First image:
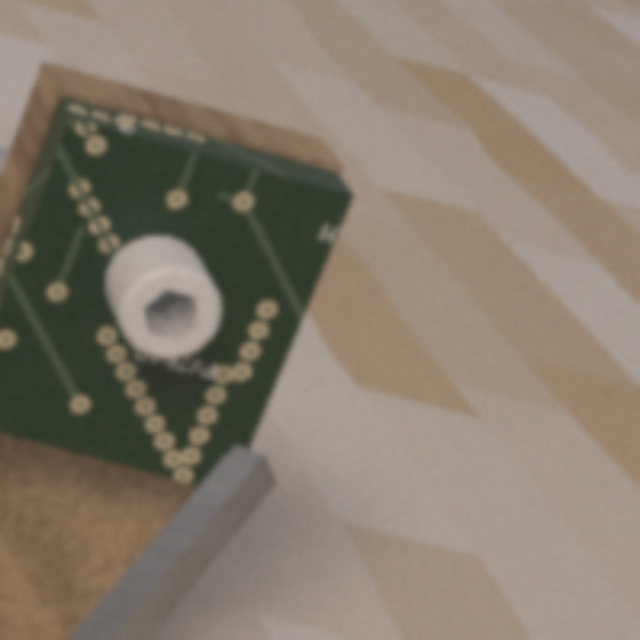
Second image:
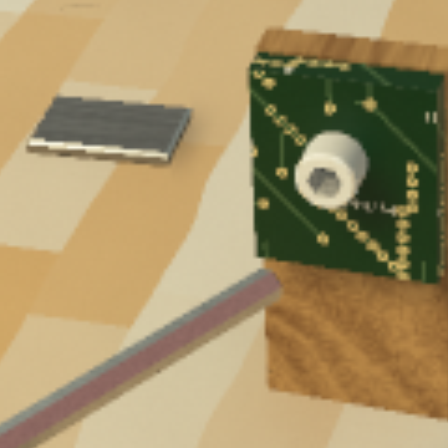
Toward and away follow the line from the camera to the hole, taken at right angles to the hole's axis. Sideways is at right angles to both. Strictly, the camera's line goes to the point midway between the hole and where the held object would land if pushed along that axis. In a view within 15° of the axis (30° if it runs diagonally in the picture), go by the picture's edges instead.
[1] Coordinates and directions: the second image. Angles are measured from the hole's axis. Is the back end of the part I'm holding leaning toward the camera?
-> No.
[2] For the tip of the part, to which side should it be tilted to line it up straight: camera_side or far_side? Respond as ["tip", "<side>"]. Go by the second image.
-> ["tip", "far_side"]
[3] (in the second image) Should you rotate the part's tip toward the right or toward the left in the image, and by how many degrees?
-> Toward the left, 26.5°
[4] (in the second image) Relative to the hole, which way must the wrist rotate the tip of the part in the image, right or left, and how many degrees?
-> Left, 26.5 degrees
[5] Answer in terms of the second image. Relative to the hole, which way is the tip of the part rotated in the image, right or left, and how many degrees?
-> Right, 26.5 degrees
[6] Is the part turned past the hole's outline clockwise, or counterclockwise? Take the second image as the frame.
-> counterclockwise
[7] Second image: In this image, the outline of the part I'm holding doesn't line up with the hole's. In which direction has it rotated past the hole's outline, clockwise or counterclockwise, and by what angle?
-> Counterclockwise, 15.8°.
